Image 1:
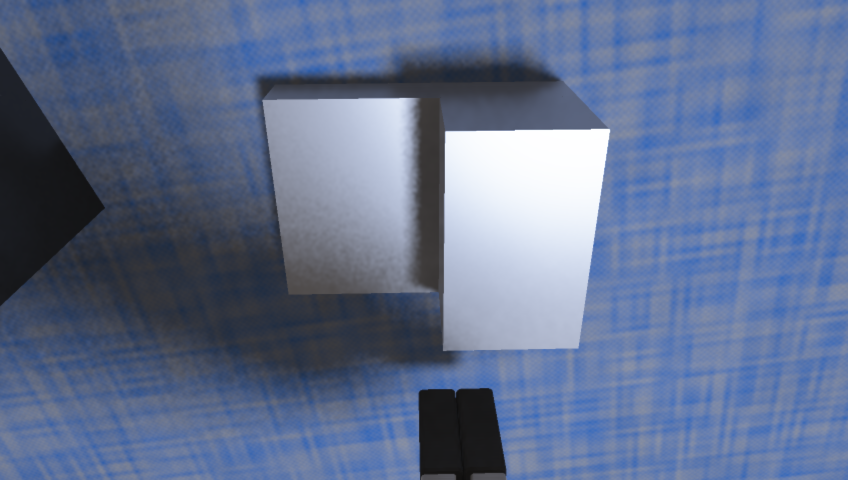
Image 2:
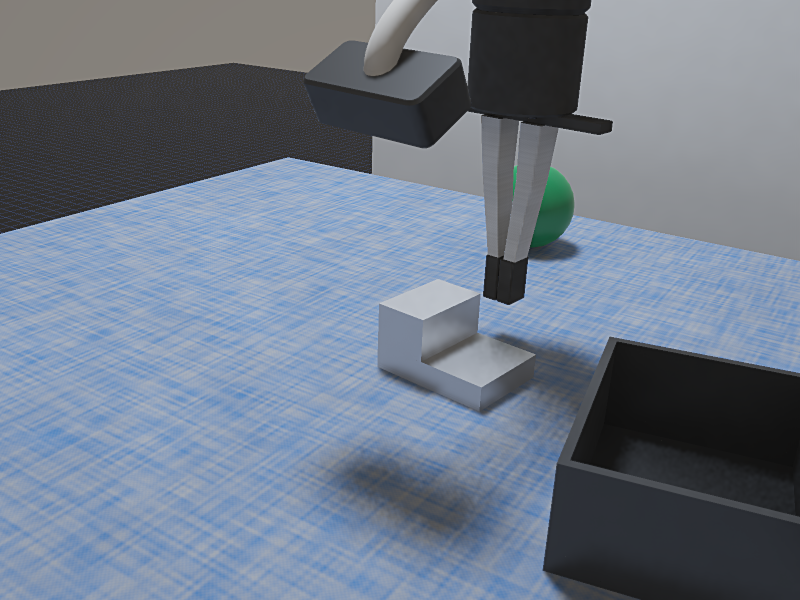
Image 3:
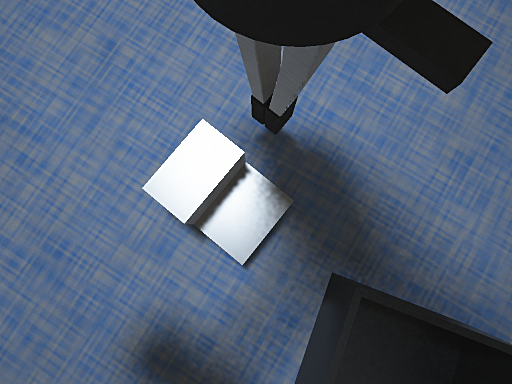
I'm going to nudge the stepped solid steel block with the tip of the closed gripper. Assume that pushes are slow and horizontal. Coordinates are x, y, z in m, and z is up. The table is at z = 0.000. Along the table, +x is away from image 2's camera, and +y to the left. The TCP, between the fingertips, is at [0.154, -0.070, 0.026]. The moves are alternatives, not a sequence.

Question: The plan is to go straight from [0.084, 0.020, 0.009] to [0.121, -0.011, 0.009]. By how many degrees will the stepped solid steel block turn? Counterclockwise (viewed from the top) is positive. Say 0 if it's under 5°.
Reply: -25

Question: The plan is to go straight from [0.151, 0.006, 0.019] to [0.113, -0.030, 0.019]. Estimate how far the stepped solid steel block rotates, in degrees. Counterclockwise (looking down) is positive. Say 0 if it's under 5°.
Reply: 0

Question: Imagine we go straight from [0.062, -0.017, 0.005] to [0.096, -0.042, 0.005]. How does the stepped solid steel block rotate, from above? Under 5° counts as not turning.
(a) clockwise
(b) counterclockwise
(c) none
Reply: b

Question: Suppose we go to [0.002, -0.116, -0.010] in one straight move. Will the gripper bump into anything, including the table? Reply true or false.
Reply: true

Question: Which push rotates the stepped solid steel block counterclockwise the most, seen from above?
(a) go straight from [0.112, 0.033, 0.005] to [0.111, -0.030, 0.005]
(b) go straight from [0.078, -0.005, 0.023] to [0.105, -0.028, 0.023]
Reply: (a)

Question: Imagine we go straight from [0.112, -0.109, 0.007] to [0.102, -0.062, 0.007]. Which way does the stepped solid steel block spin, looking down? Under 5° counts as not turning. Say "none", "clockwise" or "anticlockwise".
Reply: clockwise

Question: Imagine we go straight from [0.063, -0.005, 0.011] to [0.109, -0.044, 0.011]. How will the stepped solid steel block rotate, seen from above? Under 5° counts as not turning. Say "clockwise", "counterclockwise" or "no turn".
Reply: counterclockwise

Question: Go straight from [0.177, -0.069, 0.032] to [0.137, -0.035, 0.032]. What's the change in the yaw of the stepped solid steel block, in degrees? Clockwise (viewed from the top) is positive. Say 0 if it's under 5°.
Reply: -7

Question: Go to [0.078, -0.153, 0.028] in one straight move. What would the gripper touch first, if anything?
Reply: Nothing

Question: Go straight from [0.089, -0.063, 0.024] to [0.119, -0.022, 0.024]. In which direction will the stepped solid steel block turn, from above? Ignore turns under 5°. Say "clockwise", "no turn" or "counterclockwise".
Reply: no turn
